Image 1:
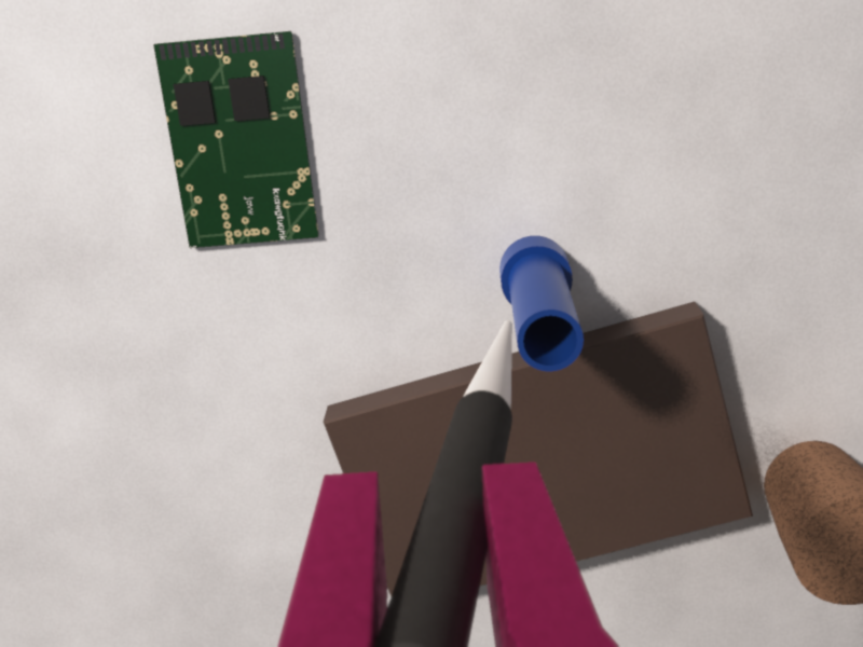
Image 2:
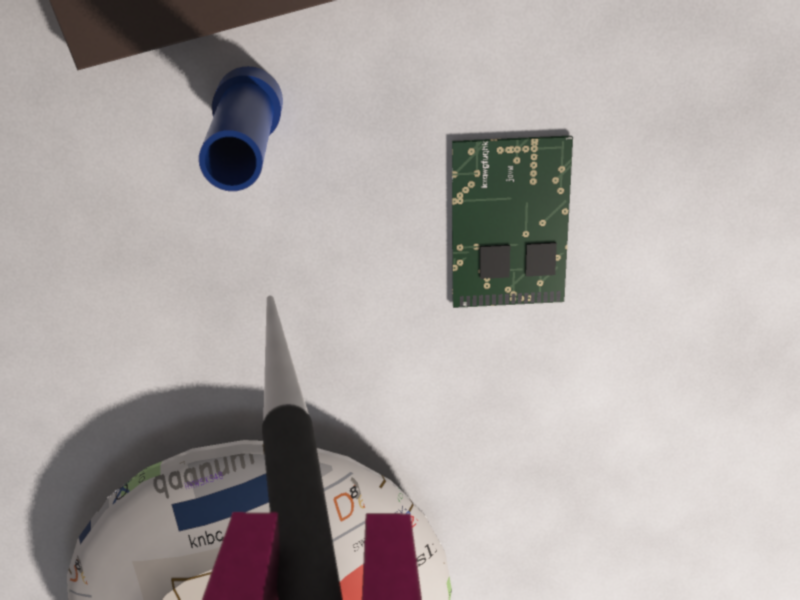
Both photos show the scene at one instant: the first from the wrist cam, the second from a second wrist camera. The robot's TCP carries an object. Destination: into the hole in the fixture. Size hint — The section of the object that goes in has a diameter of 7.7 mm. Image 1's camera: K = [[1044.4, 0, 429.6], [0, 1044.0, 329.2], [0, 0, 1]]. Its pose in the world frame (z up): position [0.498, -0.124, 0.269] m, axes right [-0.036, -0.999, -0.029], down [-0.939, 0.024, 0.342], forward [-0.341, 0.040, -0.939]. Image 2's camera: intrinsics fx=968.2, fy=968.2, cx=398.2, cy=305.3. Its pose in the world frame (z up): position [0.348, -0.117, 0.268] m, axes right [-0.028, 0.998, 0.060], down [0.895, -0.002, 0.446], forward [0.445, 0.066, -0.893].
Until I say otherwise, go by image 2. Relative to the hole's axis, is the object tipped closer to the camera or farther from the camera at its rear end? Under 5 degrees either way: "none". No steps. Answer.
none
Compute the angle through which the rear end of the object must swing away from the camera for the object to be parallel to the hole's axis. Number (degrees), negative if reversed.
-1
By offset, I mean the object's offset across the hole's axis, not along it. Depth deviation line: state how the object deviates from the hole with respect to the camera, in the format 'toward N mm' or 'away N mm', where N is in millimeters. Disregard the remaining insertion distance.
away 14.2 mm
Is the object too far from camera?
Yes
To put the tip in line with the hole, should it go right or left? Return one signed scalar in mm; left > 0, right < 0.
14.1
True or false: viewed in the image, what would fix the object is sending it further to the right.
False
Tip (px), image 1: (508, 324)
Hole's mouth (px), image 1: (550, 340)
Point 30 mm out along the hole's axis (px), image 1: (562, 395)
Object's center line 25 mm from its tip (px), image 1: (495, 371)
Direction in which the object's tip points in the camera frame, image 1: [0.15, -0.30, 0.94]
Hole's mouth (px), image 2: (230, 161)
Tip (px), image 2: (270, 298)
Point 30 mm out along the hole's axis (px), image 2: (216, 208)
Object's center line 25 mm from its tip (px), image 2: (279, 364)
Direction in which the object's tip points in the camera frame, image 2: [-0.18, -0.48, 0.86]
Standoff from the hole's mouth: 36.2 mm
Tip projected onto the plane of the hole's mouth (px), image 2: (279, 231)
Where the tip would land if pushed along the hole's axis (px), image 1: (501, 267)
